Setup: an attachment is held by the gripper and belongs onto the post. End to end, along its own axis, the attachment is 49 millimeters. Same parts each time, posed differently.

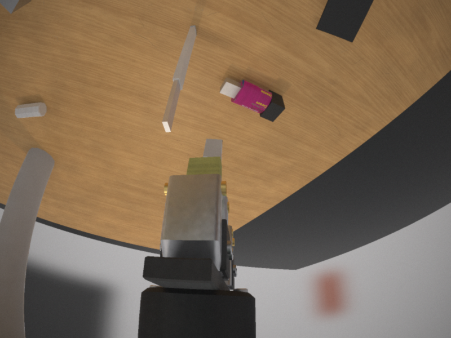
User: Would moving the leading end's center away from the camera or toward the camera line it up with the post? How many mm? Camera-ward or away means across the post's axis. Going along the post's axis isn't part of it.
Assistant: toward, 5.8 mm
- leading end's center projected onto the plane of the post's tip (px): (214, 139)
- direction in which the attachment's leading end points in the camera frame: [0.03, -0.62, 0.78]

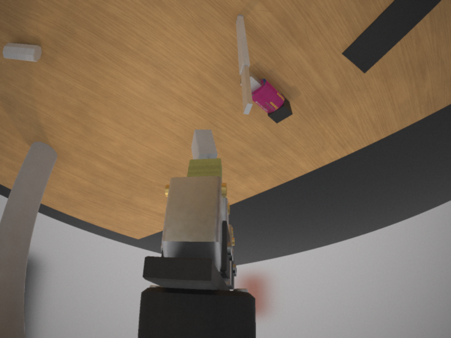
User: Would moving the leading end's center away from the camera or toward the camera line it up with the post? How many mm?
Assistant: toward, 7.5 mm
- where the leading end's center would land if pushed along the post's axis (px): (203, 117)
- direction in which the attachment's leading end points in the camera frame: [-0.22, -0.79, 0.57]

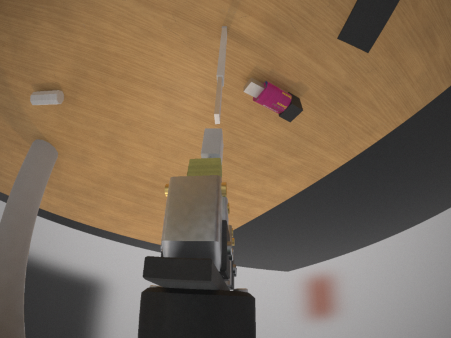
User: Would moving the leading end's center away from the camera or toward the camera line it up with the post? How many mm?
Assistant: away, 4.5 mm
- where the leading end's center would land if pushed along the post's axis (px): (216, 113)
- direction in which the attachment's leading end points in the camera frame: [0.06, -0.82, 0.57]

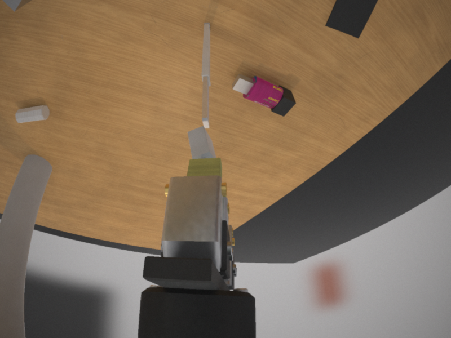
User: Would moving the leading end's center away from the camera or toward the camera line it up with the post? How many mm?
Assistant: toward, 0.9 mm
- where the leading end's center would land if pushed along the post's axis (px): (200, 124)
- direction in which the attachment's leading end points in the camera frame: [-0.23, -0.82, 0.52]

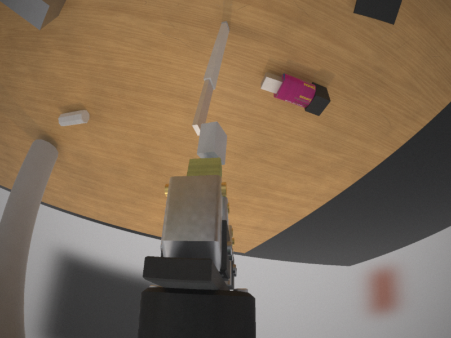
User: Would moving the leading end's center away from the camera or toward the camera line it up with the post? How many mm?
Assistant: away, 4.8 mm
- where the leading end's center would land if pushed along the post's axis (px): (214, 127)
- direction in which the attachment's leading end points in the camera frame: [0.07, -0.91, 0.40]

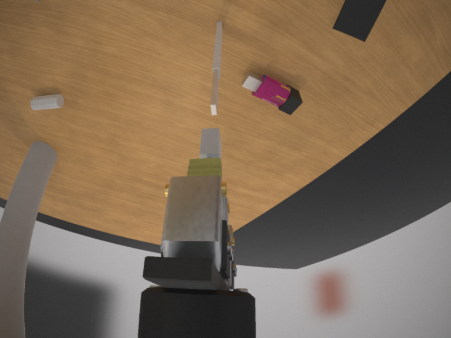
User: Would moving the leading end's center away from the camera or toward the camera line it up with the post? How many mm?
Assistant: 0.0 mm
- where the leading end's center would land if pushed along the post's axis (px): (213, 109)
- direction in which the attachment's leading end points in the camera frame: [0.01, -0.82, 0.58]

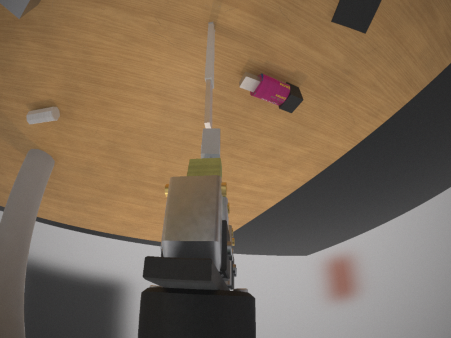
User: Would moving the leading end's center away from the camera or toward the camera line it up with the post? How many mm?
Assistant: away, 1.9 mm
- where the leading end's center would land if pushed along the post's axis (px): (212, 125)
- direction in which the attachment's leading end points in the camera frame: [0.01, -0.82, 0.58]

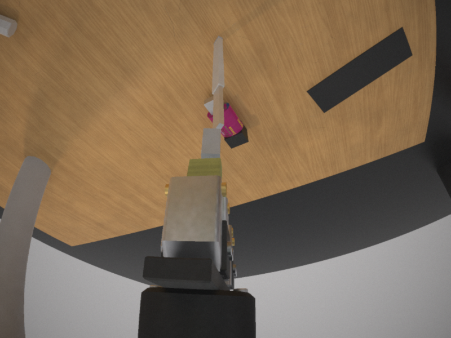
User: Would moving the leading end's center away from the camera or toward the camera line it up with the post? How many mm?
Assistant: away, 1.9 mm
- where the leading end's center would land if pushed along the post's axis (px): (212, 126)
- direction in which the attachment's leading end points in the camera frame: [0.01, -0.82, 0.58]
